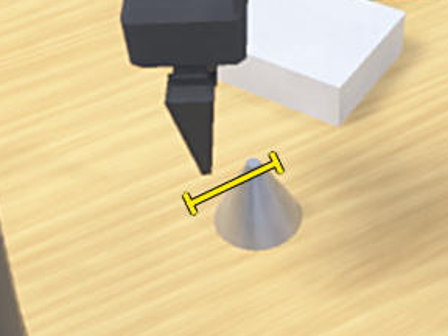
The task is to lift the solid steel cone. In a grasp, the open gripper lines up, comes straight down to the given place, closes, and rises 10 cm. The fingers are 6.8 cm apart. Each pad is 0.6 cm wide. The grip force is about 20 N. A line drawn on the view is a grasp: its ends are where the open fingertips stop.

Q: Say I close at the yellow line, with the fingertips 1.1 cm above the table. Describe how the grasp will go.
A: A finger catches its edge, and pushes it aside.
